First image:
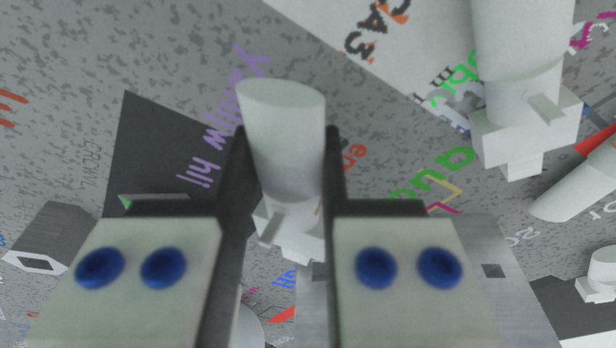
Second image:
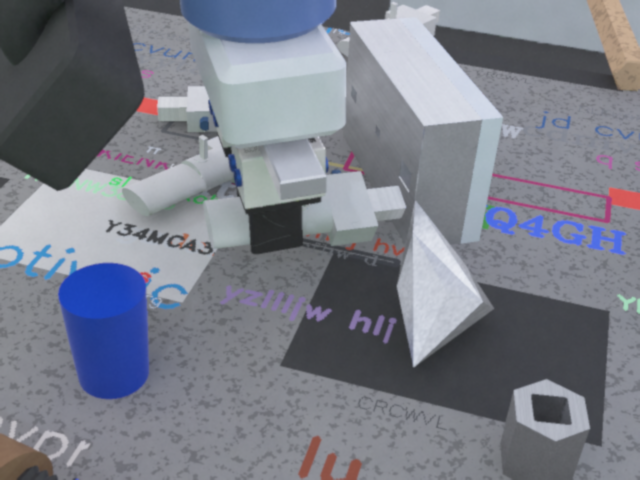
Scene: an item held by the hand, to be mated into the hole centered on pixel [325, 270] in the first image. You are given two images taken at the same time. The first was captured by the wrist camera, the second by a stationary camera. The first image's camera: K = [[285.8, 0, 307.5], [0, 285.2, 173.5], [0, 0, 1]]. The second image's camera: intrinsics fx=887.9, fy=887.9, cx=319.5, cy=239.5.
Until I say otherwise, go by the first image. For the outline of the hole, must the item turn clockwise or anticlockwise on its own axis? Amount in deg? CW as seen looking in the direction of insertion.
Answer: 23° anticlockwise
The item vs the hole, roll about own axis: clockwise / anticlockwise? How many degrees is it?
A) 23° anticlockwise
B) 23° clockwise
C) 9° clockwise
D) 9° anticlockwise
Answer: B
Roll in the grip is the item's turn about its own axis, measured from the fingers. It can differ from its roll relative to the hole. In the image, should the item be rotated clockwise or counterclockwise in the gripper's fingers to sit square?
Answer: counterclockwise
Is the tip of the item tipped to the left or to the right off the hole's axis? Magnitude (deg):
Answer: 2° right
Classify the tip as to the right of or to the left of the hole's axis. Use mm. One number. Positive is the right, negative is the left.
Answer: -10.0
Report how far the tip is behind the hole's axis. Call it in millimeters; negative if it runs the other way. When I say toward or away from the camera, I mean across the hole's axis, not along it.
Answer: 3.8
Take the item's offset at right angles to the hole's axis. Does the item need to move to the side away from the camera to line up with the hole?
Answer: No
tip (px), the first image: (298, 254)
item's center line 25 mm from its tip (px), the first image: (294, 216)
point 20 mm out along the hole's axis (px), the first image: (328, 243)
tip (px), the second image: (400, 201)
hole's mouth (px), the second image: (404, 175)
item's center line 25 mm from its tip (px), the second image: (331, 210)
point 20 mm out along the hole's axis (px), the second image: (351, 181)
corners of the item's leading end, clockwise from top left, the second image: (398, 186), (406, 207), (401, 217), (394, 196)
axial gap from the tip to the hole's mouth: 4.9 mm
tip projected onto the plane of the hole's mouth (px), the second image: (413, 200)
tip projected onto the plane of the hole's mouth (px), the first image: (298, 260)
